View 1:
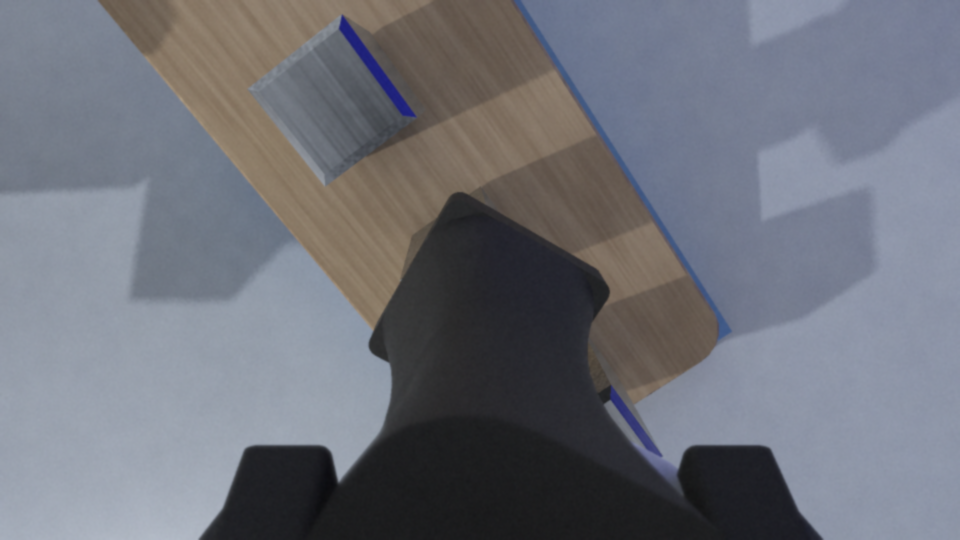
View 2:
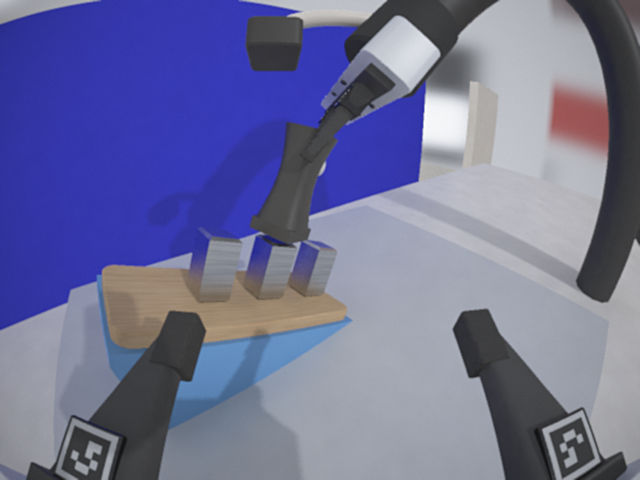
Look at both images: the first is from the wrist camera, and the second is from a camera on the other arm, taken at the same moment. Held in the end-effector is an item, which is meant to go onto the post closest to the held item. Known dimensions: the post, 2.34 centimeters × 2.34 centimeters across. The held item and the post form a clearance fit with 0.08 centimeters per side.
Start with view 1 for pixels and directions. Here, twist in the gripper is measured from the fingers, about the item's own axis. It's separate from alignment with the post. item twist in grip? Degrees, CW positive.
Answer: +30°
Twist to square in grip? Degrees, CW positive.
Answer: -30°
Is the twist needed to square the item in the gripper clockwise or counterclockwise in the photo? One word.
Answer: counterclockwise
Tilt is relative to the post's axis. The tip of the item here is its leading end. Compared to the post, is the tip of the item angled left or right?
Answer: Right.
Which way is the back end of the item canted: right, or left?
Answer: It's canted left.
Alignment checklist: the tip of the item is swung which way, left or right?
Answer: right
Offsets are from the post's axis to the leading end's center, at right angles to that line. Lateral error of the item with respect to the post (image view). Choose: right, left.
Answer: Right
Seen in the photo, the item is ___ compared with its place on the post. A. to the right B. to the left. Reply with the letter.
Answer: A
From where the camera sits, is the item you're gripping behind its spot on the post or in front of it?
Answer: Behind
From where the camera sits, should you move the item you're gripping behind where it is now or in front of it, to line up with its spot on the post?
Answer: In front
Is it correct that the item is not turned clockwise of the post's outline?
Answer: Yes
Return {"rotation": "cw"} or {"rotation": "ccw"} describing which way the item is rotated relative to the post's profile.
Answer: {"rotation": "ccw"}
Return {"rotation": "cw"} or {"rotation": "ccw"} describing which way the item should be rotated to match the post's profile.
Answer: {"rotation": "cw"}
